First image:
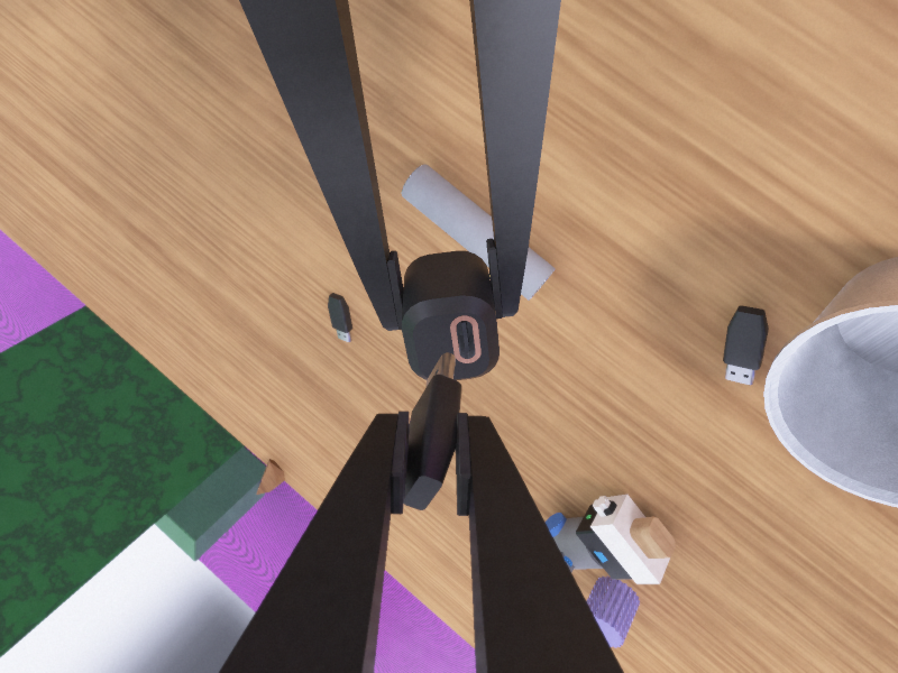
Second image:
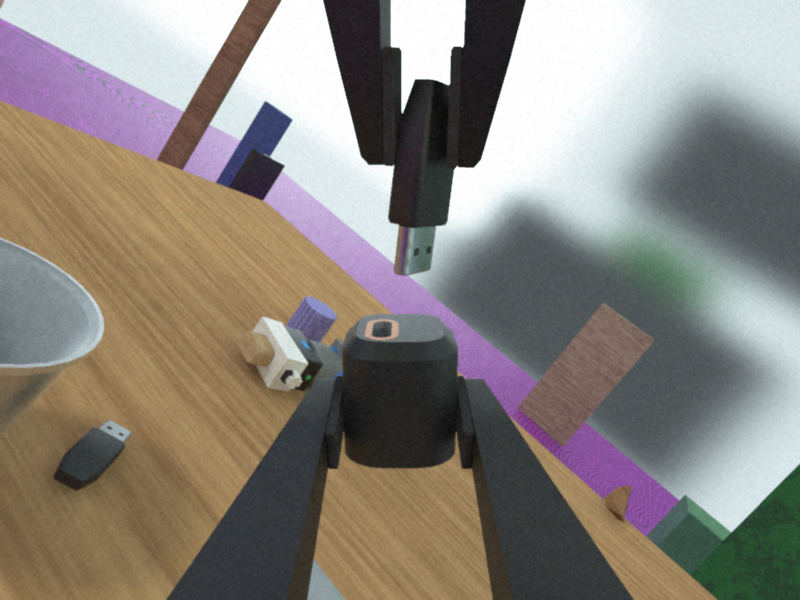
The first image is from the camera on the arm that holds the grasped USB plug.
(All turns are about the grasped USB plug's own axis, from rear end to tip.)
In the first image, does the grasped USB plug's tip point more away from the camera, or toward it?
Away
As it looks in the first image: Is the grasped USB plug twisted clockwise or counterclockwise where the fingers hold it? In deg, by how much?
Clockwise, 23 deg
